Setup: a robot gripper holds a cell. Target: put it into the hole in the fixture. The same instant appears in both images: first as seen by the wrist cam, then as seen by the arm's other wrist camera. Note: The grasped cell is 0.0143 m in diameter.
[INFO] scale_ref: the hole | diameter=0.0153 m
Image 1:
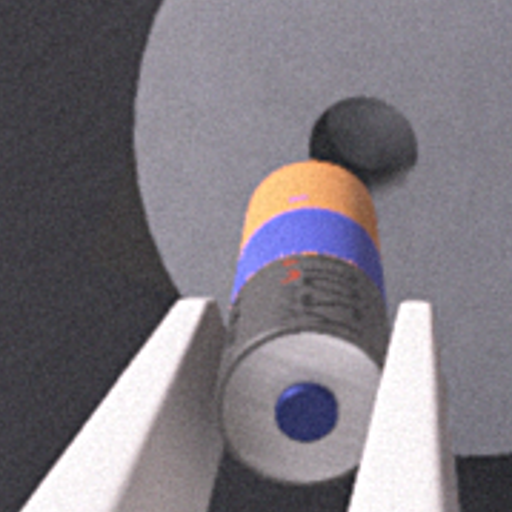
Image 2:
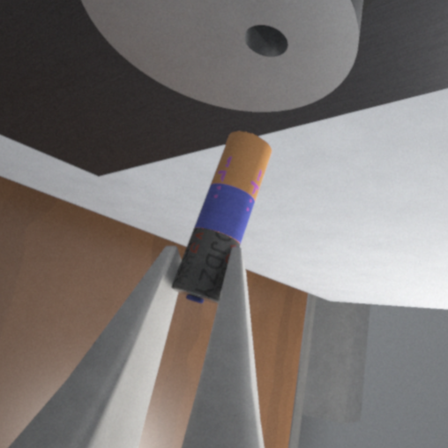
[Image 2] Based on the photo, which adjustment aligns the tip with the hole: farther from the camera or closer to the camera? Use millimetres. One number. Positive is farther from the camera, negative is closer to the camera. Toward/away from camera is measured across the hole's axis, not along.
-0.1
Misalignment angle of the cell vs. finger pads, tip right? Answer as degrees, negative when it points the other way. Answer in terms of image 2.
14
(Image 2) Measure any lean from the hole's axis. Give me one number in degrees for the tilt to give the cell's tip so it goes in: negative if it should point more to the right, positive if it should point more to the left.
+8°
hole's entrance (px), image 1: (363, 149)
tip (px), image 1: (312, 222)
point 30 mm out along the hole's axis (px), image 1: (334, 204)
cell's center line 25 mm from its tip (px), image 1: (310, 298)
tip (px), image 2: (250, 143)
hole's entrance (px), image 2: (266, 41)
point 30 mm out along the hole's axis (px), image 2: (251, 117)
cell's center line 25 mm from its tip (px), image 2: (224, 215)
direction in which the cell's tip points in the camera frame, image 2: [0.27, -0.91, 0.31]
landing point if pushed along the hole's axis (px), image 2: (269, 42)
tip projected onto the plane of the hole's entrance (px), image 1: (354, 147)
